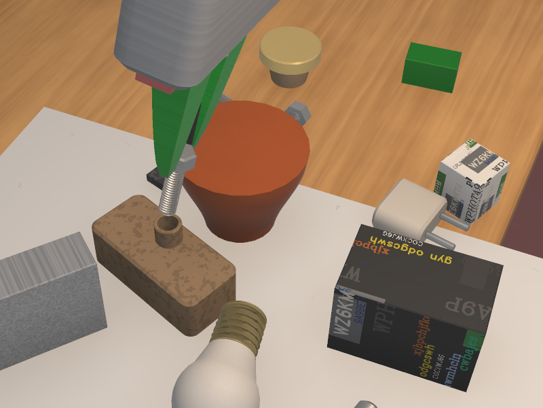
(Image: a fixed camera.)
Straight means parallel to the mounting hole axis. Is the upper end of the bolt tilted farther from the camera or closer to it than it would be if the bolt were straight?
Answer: farther

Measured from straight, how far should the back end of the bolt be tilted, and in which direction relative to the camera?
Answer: 6°, toward the camera

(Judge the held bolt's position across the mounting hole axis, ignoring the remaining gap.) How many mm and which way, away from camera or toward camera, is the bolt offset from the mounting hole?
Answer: 2 mm away from the camera.

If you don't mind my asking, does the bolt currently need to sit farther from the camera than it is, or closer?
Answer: closer

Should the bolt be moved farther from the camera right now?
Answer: No

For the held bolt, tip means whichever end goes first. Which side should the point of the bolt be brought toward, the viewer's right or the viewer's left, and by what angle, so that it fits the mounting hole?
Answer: The viewer's right, 13°
